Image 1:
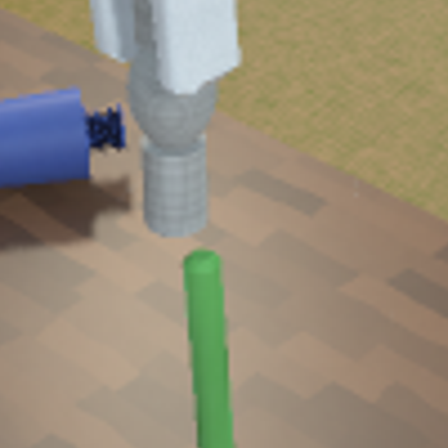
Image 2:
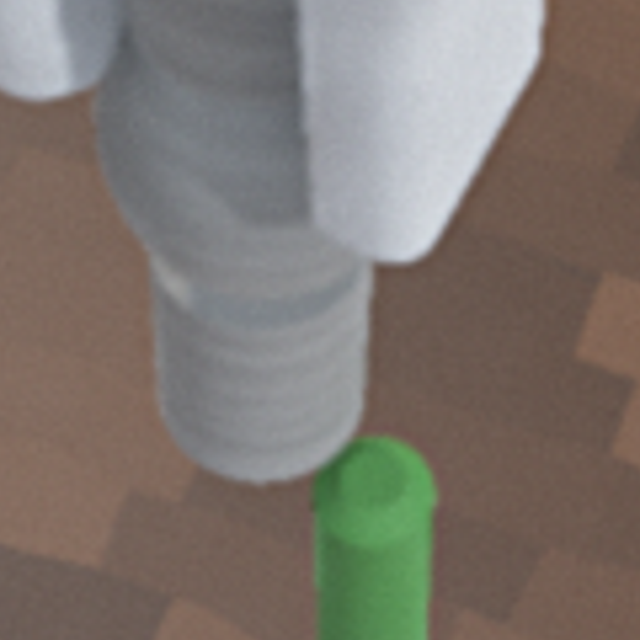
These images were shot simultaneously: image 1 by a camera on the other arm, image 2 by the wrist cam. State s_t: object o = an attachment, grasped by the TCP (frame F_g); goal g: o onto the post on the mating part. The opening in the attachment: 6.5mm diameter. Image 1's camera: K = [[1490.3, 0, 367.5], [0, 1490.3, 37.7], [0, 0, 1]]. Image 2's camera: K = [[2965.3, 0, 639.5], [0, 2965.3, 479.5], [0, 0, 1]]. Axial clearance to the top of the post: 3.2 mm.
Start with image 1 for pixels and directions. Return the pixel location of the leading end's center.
(176, 220)

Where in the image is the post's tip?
(201, 254)

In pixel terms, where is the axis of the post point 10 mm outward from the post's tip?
(197, 204)

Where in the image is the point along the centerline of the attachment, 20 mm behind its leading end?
(173, 114)

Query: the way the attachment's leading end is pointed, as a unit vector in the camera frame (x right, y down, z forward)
[-0.03, 0.90, 0.44]

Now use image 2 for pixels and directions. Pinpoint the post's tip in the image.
(373, 480)

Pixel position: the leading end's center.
(261, 393)

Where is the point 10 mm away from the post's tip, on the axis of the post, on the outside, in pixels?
(374, 395)

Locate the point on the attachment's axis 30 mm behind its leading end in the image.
(259, 48)

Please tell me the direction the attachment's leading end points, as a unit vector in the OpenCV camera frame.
[-0.11, 0.46, 0.88]

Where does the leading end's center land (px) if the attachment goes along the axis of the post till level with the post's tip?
(263, 420)

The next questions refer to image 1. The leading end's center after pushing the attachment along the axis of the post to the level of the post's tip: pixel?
(177, 236)

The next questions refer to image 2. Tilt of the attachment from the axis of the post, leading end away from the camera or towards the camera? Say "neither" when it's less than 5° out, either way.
neither

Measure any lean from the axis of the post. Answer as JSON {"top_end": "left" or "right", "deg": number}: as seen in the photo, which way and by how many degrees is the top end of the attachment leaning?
{"top_end": "right", "deg": 2}

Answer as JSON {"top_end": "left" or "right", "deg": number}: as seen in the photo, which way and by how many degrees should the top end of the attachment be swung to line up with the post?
{"top_end": "left", "deg": 2}

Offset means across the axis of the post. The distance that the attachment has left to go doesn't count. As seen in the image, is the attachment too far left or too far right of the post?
Too far left

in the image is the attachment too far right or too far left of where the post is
too far left

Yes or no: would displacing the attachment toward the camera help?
Yes

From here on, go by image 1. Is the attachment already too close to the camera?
No
